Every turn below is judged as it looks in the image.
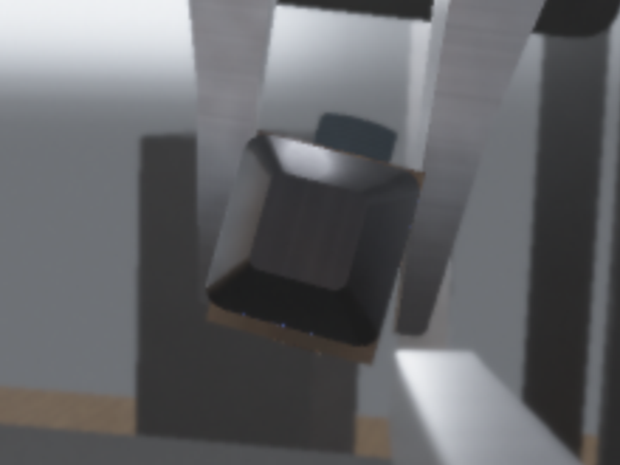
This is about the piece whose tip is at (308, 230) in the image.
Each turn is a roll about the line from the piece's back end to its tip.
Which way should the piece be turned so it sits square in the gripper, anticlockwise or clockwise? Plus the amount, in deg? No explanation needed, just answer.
7° anticlockwise
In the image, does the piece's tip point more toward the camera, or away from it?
Toward
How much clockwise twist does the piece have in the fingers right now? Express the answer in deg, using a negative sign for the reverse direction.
7
